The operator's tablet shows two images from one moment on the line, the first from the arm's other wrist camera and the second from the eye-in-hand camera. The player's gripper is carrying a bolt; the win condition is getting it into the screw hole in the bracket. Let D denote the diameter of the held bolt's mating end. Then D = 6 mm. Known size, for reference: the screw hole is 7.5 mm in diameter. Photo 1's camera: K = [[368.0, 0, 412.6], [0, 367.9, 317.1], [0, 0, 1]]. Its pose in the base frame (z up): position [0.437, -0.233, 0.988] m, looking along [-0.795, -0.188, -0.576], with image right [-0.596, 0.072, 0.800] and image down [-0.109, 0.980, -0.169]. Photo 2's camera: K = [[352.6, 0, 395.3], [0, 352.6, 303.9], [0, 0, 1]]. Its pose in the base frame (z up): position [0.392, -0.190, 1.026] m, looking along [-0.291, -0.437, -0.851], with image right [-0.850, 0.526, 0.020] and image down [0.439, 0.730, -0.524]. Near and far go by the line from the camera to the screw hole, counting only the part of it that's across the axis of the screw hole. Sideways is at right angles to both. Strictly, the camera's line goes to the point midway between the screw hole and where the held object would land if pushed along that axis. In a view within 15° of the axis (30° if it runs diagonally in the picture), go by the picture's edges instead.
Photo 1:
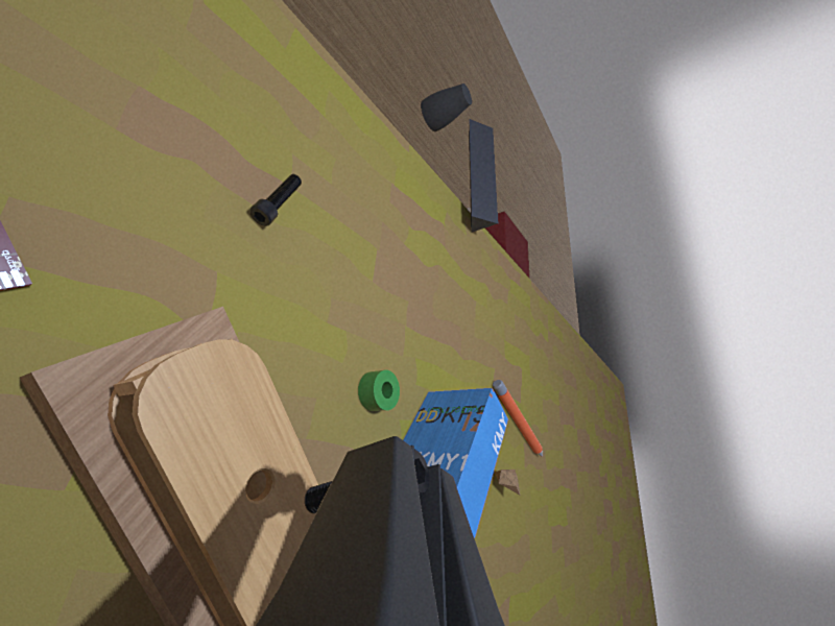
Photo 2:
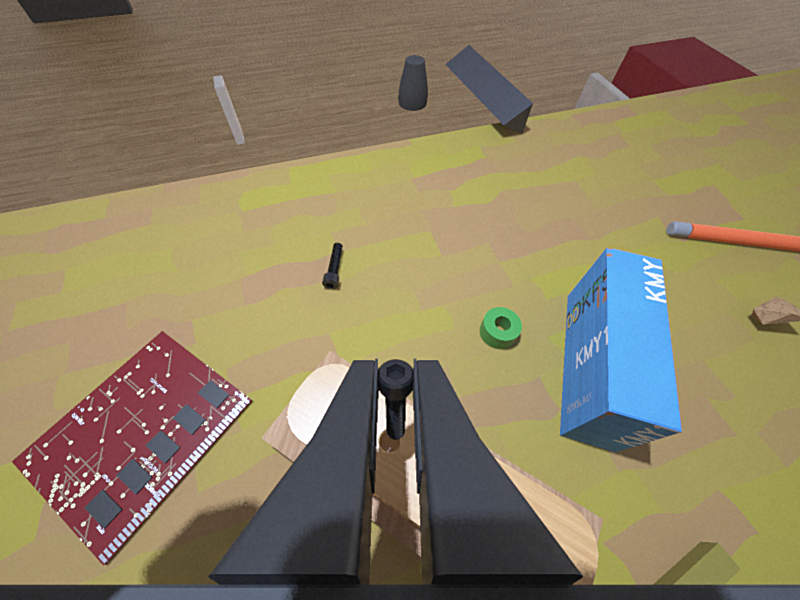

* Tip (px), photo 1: [313, 500]
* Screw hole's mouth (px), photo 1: [260, 485]
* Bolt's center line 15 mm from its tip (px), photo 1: [362, 486]
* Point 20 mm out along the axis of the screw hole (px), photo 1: [309, 493]
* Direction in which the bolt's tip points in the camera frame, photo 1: [-0.83, 0.40, 0.40]
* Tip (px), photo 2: [395, 431]
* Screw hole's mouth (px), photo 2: [389, 441]
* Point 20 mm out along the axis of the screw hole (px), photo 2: [390, 428]
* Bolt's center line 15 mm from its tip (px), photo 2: [395, 404]
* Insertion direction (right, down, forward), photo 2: [-0.02, 0.52, 0.85]
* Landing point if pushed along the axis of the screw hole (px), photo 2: [394, 443]
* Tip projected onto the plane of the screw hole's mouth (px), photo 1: [264, 491]
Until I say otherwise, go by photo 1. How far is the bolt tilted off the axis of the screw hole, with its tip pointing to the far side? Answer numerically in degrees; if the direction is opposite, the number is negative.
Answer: -1.9
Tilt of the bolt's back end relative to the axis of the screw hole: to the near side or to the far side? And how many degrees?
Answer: 1.9° to the far side
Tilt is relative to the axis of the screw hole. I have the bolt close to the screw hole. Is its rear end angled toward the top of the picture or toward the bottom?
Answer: Top
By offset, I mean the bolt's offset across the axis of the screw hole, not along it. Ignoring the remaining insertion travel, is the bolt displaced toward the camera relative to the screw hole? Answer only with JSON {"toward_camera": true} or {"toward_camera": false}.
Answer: {"toward_camera": false}
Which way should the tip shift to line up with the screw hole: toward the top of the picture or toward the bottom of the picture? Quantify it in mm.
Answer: 1.1 mm up
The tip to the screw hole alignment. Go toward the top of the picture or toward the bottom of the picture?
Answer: Up
